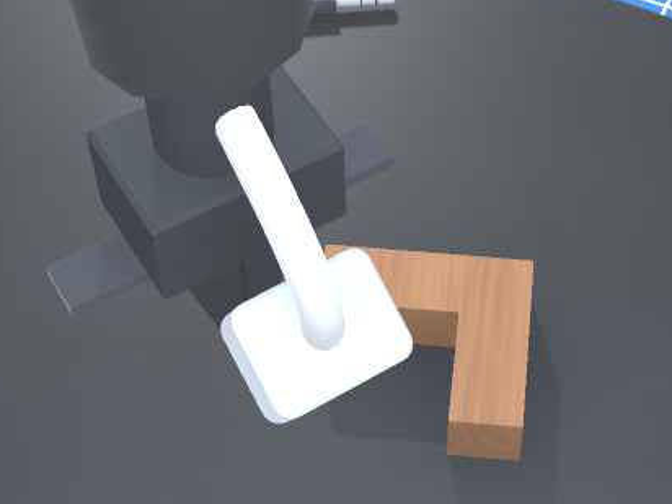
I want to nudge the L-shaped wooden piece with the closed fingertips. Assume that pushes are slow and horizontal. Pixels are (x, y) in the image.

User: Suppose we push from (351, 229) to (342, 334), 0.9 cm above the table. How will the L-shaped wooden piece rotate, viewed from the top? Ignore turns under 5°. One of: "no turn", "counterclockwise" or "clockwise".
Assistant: counterclockwise

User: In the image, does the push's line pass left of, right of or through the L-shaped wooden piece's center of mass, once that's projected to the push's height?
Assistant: Left of it

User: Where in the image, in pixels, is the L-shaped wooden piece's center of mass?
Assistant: (448, 330)
